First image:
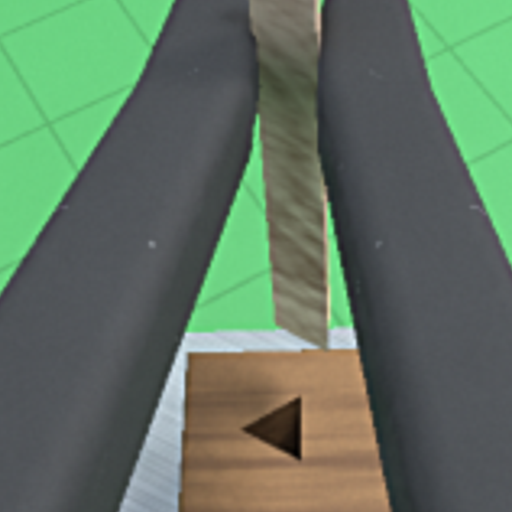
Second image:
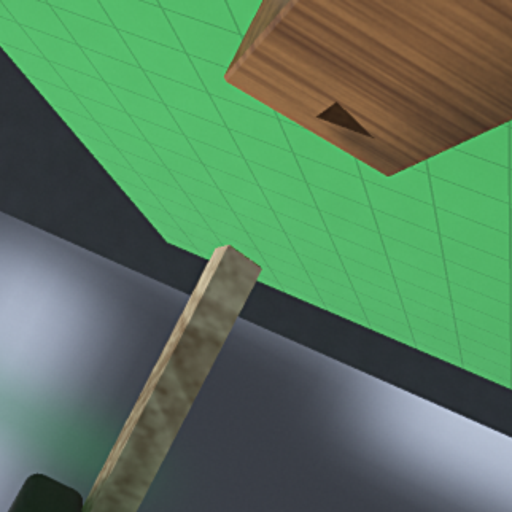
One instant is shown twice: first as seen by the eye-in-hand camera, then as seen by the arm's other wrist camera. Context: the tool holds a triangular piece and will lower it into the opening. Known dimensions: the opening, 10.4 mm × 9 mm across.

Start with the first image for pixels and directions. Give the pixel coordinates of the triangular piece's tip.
(311, 326)

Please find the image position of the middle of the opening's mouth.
(281, 428)

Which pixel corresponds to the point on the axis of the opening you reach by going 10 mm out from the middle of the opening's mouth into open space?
(278, 394)

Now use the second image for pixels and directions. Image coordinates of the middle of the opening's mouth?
(342, 119)

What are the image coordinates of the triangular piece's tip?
(236, 252)

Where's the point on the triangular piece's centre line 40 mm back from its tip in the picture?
(117, 482)

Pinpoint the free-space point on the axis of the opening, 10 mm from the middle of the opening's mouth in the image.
(312, 177)

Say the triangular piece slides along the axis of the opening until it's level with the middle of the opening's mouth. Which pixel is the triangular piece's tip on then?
(311, 105)

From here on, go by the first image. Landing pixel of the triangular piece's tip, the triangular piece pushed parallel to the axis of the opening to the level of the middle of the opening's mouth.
(315, 417)

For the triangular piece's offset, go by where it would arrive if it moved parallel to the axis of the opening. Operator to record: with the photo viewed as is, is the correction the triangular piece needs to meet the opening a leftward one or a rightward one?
Leftward

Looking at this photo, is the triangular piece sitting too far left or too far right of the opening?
It's sitting too far right.

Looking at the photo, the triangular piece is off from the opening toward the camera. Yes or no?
No

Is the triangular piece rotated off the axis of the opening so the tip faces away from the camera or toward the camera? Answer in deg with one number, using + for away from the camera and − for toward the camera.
-2

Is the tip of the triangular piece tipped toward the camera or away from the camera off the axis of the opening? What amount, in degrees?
Toward, 2°

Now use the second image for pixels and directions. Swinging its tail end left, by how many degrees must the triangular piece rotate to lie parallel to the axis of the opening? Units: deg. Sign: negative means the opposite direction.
0
